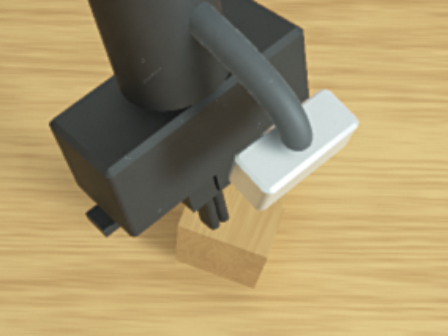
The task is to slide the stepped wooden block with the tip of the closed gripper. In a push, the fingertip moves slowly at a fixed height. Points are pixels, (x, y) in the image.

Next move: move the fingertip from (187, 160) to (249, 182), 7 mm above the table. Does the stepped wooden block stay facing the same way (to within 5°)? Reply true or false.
false
